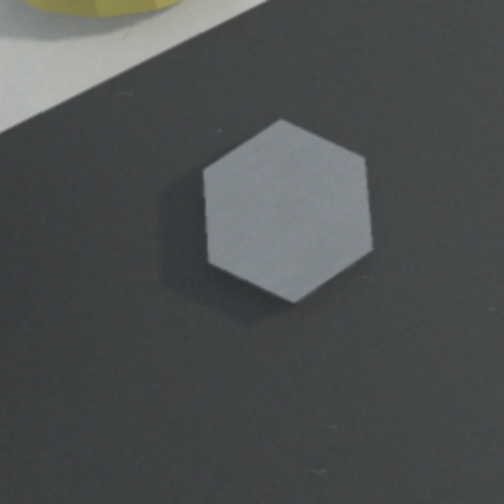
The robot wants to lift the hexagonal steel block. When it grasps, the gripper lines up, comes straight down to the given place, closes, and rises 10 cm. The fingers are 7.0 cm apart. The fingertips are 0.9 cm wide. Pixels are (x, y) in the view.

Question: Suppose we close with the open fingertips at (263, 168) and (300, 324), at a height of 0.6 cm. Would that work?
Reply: No.
